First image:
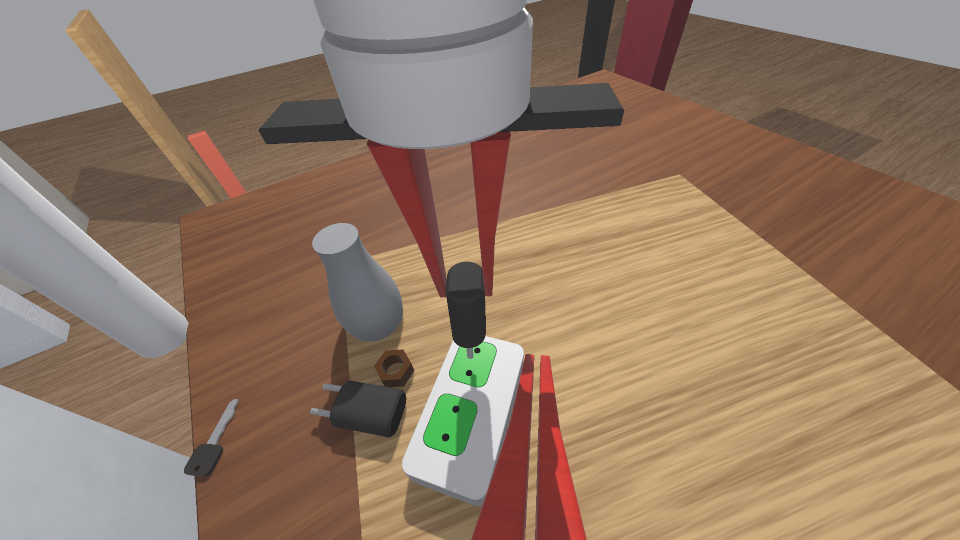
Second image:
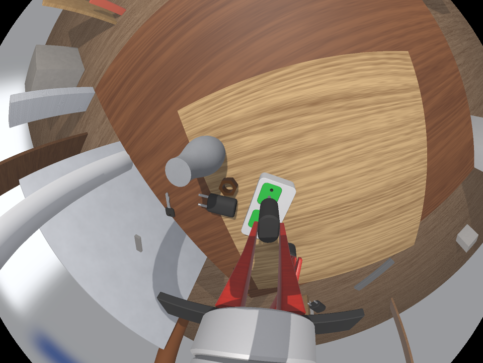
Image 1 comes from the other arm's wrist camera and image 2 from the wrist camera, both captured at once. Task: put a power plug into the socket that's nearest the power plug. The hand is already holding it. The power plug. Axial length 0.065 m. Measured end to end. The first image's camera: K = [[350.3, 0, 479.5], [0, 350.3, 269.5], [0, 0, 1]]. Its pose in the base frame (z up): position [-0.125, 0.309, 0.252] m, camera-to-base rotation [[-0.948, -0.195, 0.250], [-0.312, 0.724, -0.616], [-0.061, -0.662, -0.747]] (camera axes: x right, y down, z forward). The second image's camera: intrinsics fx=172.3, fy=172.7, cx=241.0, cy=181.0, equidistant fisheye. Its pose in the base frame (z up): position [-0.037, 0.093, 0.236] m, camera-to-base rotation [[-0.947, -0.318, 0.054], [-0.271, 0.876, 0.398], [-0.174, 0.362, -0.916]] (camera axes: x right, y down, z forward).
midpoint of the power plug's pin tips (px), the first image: [470, 344]
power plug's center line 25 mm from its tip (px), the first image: [468, 322]
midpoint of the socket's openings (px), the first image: [473, 361]
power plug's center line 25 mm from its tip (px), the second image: [268, 212]
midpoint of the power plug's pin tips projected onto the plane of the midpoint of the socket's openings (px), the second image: [269, 195]
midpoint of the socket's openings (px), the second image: [269, 195]
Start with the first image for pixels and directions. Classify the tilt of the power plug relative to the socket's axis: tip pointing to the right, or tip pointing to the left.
left
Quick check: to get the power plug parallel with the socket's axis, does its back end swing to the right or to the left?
left
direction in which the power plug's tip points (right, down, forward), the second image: [0.15, -0.29, 0.95]
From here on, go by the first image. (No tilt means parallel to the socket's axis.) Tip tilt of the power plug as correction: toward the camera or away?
As correction, the tip should be tilted 4.2° away from the camera.
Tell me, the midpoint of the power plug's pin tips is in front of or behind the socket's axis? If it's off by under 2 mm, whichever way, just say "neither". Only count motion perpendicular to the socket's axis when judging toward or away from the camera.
neither
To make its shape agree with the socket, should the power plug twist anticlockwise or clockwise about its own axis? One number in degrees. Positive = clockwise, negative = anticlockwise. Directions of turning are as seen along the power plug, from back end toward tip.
17.5
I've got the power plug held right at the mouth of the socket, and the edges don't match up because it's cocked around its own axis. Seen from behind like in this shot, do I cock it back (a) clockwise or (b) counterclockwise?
a
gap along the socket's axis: 24.6 mm
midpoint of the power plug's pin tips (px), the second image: [268, 203]
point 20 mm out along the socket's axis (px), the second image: [268, 202]
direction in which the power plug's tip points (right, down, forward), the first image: [0.03, 0.72, 0.69]
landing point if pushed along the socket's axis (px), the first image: [473, 361]
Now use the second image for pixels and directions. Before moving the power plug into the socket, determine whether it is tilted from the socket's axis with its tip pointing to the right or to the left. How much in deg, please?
1.5° left
